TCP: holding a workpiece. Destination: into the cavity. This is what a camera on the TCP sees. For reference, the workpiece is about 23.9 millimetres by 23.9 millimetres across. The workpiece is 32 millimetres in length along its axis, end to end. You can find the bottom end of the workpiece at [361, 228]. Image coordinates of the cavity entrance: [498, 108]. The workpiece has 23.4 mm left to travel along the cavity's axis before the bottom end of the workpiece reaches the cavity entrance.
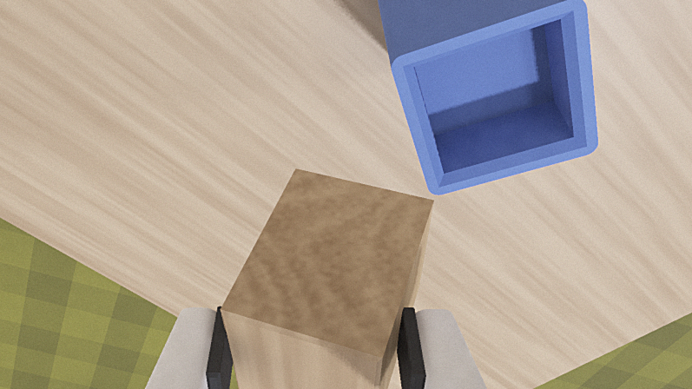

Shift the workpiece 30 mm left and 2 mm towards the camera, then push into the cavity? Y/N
No. That move goes the wrong way. Swing the workpiece's back end 21 degrees right, pivoting on its leading end. Twist it 20 degrees counterclockwise, as seen from its back end. Move the workpiece 30 mm right and 2 mm towards the camera. Then slide it straight in.
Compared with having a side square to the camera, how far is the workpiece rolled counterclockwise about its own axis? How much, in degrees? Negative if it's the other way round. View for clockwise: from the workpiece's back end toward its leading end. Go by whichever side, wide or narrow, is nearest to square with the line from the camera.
12
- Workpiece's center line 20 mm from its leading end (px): [325, 316]
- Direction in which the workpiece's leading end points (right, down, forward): [0.36, -0.72, 0.60]
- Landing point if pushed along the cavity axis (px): [354, 153]
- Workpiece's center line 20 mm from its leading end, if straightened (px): [369, 312]
